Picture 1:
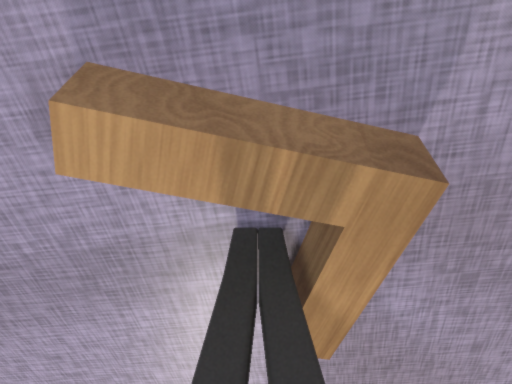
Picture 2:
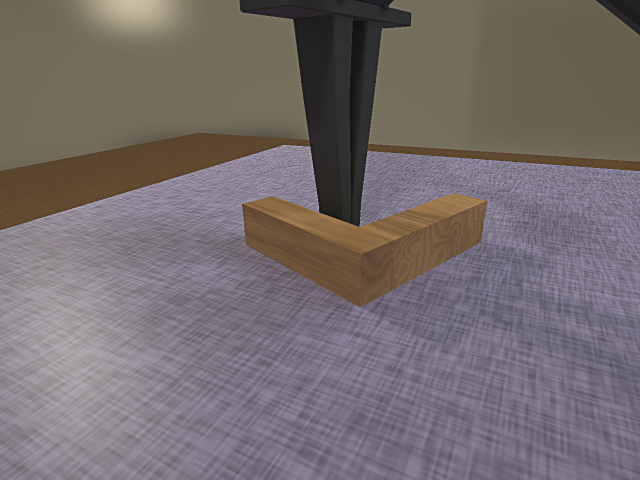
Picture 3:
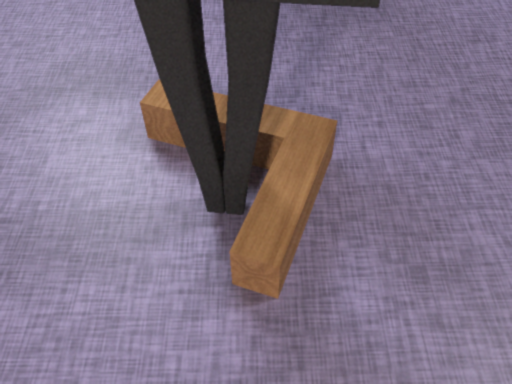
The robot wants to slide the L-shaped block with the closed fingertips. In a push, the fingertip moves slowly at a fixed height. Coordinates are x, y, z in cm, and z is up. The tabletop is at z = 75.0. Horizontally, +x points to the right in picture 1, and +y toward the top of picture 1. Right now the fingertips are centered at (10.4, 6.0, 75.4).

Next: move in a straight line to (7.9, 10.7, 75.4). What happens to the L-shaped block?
It slides, and turns clockwise by about 15° (seen from above).
